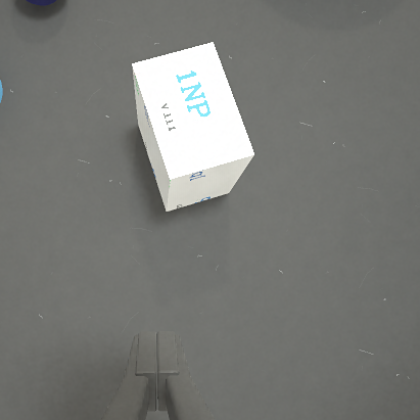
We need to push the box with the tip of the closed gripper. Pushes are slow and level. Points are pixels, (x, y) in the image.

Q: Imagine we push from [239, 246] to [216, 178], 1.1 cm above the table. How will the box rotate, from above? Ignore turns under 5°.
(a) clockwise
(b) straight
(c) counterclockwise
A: c

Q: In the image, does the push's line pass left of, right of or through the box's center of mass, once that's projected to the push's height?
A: Right of it

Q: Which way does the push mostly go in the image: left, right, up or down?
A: up
